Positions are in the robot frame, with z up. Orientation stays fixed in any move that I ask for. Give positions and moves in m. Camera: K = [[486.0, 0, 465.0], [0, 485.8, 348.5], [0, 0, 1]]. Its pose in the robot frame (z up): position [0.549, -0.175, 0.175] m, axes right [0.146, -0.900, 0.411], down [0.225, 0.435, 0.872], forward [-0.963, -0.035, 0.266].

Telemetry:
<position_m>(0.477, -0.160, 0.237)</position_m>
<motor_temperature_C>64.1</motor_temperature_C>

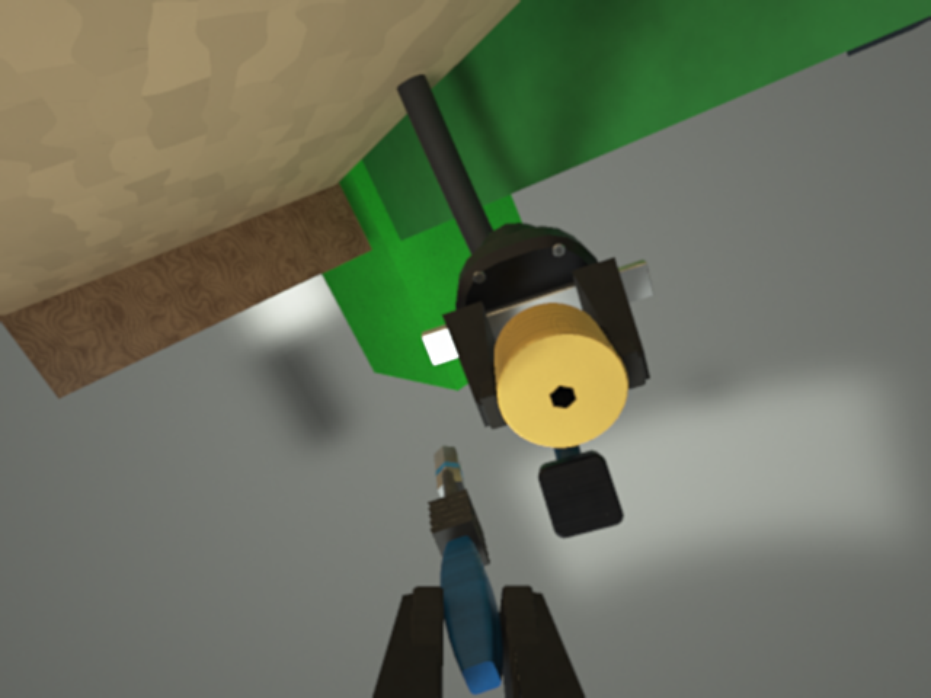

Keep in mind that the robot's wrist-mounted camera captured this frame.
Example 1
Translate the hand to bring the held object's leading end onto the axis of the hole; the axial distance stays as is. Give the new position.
(0.484, -0.194, 0.239)
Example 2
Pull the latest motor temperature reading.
64.1 C
